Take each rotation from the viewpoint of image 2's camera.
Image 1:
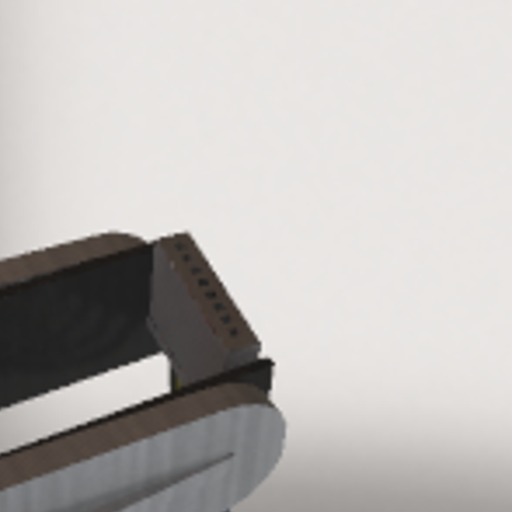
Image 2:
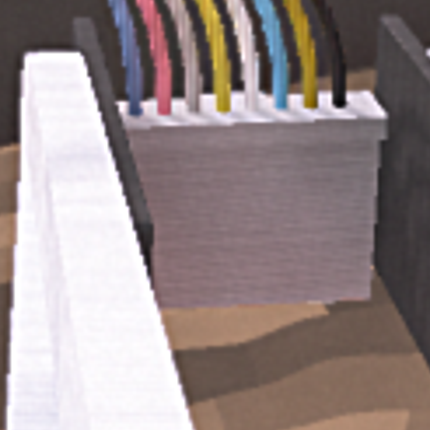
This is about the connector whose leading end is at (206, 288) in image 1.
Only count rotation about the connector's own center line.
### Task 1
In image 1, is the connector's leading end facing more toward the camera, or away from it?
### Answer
toward
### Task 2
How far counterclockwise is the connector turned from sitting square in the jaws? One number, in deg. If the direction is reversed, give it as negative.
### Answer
5
